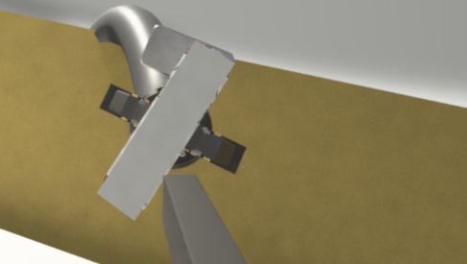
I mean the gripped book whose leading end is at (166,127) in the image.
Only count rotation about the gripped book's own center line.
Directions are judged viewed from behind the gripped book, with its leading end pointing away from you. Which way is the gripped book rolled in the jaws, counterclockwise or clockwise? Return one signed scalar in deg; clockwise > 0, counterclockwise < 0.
-8

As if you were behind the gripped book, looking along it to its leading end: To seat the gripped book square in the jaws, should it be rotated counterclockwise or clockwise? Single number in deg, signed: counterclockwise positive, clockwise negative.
-8

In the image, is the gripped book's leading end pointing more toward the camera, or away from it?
Toward
